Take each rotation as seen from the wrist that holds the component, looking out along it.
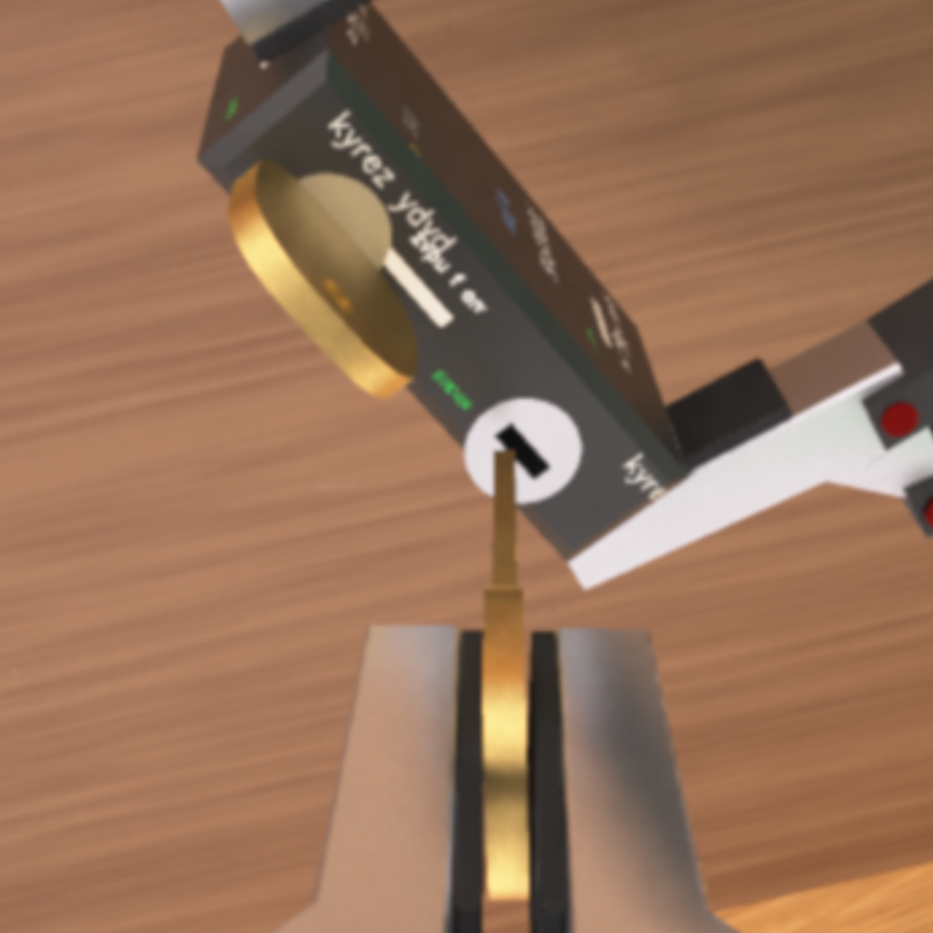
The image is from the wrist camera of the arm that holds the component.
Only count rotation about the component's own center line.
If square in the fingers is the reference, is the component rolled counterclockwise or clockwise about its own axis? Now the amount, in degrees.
3° counterclockwise
